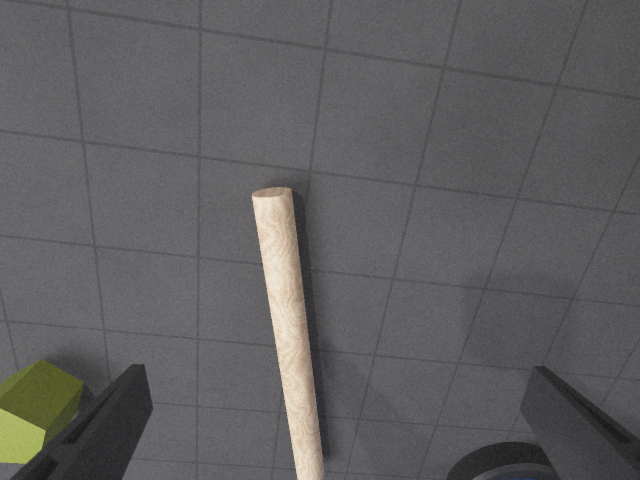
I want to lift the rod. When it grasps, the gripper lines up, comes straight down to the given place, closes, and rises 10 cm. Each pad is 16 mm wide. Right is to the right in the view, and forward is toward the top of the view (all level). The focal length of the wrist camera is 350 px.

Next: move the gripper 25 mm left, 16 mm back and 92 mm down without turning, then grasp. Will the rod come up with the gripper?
No
